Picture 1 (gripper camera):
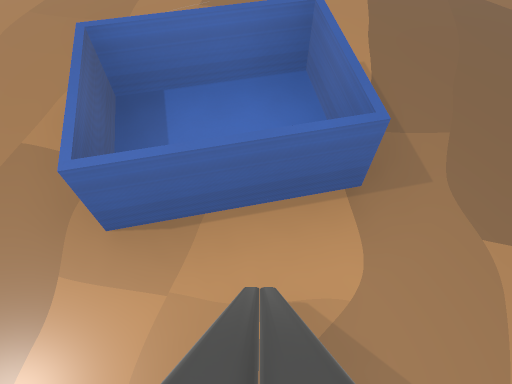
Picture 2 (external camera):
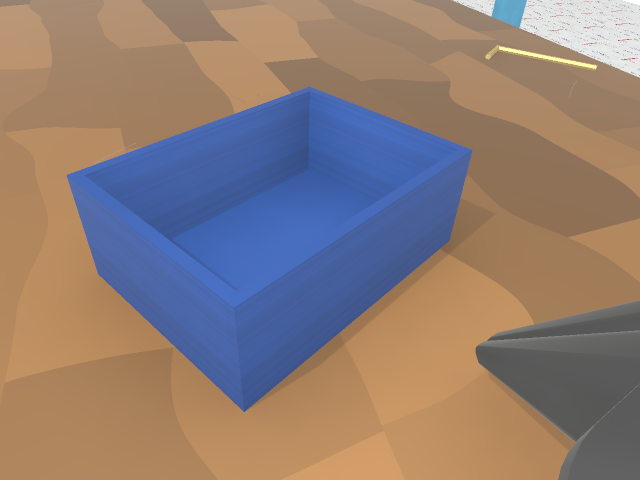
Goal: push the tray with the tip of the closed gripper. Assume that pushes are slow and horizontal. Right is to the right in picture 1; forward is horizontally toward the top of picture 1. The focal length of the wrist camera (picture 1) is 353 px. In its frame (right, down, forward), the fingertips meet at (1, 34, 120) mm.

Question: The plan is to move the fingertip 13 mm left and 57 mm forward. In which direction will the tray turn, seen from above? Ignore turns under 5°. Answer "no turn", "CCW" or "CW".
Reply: no turn
